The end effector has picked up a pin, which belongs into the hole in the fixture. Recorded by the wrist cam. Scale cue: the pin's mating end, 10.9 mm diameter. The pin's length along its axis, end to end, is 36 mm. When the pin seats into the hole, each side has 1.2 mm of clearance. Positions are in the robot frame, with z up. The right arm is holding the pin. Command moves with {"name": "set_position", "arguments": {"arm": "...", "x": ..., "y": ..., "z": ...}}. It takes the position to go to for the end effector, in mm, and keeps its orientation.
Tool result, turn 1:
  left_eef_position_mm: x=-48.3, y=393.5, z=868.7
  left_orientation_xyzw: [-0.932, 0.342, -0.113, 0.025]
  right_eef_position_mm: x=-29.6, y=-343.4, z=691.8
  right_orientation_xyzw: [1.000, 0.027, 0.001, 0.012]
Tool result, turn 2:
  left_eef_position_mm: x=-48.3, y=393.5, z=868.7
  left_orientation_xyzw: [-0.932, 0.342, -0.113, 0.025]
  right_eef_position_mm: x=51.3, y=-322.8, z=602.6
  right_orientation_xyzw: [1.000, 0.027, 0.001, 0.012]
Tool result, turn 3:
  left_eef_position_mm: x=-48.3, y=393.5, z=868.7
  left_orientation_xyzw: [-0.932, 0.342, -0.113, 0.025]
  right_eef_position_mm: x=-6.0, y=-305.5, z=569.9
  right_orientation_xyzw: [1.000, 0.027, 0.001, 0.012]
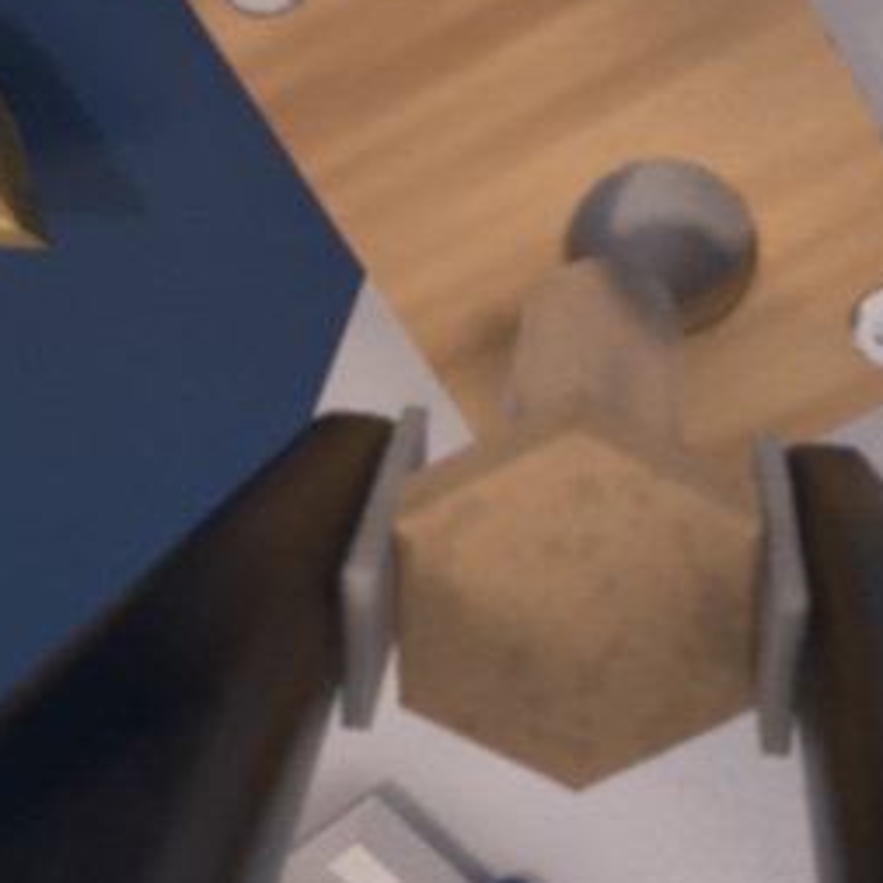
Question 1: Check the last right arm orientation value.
[1.000, 0.027, 0.001, 0.012]
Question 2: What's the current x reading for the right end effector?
-6.0
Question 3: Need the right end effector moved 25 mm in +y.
{"name": "set_position", "arguments": {"arm": "right", "x": -6.0, "y": -280.5, "z": 569.9}}
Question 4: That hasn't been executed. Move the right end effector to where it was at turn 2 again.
{"name": "set_position", "arguments": {"arm": "right", "x": 51.3, "y": -322.8, "z": 602.6}}
